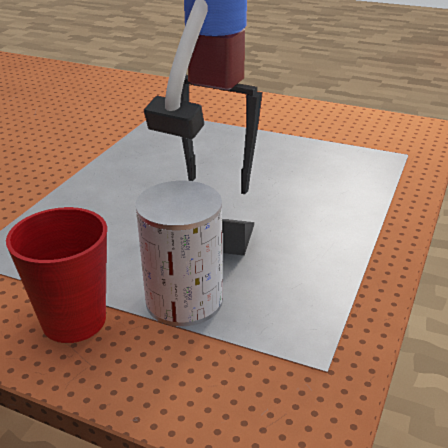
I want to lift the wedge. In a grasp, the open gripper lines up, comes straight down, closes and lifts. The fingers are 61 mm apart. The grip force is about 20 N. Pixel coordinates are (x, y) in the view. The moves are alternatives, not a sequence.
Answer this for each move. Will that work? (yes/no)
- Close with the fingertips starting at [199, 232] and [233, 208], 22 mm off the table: no
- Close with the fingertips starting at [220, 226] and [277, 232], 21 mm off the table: no
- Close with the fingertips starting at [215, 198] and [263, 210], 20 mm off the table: no
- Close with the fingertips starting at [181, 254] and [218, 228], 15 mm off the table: no
